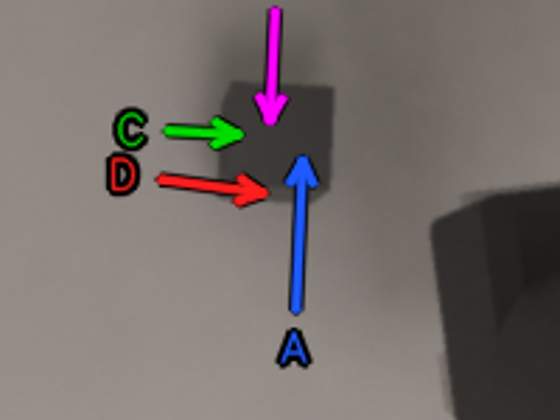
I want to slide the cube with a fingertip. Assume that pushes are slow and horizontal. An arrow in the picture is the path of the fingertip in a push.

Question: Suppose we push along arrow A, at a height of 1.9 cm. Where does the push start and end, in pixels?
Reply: From [296, 309] to [302, 160]

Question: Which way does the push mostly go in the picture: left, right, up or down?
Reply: up

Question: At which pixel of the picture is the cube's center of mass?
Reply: [273, 145]

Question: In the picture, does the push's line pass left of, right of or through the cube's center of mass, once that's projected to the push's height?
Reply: Right of it

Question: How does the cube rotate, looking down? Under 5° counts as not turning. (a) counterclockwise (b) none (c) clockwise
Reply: a
